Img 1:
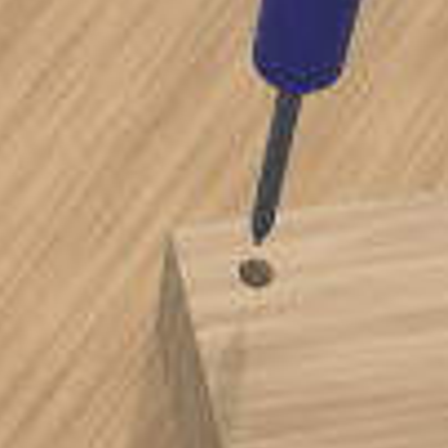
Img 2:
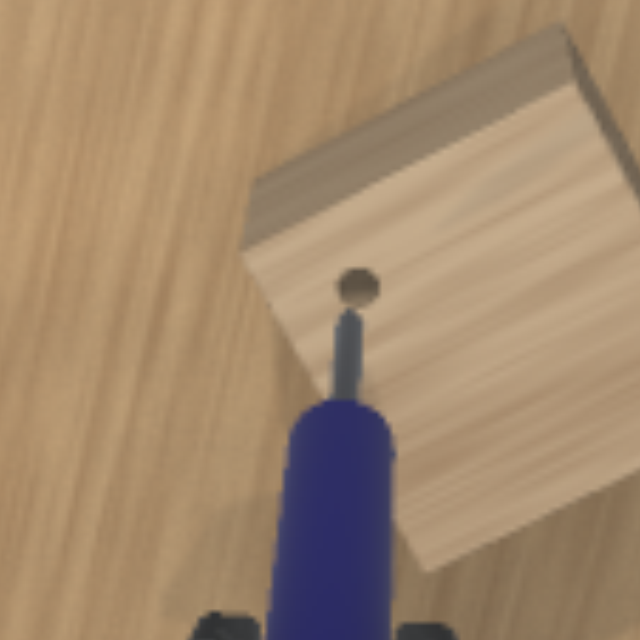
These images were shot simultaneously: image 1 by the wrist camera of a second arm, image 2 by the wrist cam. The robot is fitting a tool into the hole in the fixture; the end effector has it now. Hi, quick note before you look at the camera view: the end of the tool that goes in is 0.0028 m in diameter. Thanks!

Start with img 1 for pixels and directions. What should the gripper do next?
Move the tool 0.6 mm right. Then push it straight in.
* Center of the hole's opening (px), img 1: [256, 273]
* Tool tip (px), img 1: [257, 244]
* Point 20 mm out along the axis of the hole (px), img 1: [278, 177]
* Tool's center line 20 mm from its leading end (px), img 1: [279, 142]
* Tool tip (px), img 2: [350, 309]
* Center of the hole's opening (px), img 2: [358, 287]
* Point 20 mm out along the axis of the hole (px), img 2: [354, 361]
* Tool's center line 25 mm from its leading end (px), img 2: [344, 407]
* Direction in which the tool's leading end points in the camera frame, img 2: [0.00, -0.28, 0.96]
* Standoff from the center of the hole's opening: 6.1 mm
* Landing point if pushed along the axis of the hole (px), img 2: [352, 287]
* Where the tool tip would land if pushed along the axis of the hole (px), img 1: [251, 271]
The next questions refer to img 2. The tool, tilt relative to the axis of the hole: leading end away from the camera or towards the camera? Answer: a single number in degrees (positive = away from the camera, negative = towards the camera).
0.0
